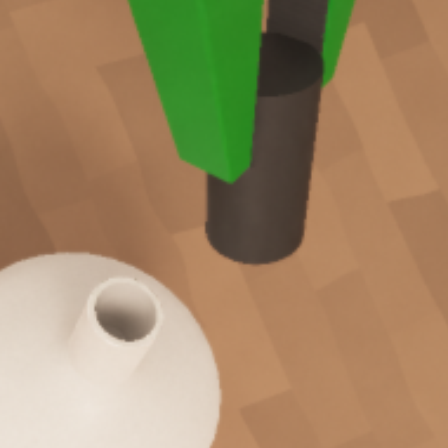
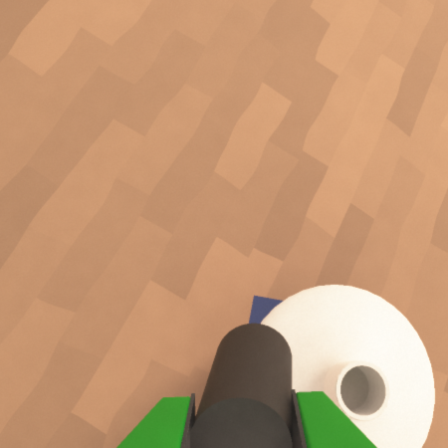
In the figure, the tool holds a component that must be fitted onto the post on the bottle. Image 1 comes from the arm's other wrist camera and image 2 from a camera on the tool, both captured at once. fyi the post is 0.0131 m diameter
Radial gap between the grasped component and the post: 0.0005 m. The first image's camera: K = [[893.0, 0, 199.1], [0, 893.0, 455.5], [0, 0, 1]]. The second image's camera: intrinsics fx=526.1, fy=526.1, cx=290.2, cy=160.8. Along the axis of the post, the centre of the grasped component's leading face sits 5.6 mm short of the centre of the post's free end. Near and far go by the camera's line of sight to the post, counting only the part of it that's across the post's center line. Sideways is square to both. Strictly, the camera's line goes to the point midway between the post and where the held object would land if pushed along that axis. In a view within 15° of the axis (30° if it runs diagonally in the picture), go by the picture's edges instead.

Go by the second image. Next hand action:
Tilt the component's back end 4° right and 26° up in the image, pivoting on its leading end. Shift the component 26 mm right and 7 mm down in the image. Then guide it straight on.
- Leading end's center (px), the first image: x=254, y=232
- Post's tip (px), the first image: x=126, y=311
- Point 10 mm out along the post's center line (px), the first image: x=141, y=285
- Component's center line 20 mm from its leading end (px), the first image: x=261, y=130
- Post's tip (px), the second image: x=363, y=390
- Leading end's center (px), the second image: x=254, y=359
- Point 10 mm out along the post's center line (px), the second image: x=373, y=392
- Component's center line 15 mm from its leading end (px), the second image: x=248, y=395
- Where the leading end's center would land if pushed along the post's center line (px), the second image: x=253, y=359
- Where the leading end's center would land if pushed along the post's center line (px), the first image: x=243, y=247

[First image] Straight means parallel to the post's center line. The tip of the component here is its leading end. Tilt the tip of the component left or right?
Left
